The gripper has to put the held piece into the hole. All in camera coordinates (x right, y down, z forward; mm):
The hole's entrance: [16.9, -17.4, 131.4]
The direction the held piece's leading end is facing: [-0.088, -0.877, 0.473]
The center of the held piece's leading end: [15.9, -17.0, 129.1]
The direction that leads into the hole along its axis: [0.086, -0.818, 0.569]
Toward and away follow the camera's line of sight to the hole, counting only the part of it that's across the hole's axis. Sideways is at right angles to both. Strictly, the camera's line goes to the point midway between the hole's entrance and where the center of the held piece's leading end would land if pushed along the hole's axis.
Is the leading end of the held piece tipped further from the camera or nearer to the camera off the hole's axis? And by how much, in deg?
Nearer, 7 degrees
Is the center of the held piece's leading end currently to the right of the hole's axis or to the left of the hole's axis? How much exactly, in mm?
Left, 0.7 mm
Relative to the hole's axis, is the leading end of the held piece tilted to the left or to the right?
Left
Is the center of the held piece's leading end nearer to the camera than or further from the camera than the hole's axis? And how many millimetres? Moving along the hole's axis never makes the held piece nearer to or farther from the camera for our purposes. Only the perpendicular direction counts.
Nearer, 1.6 mm
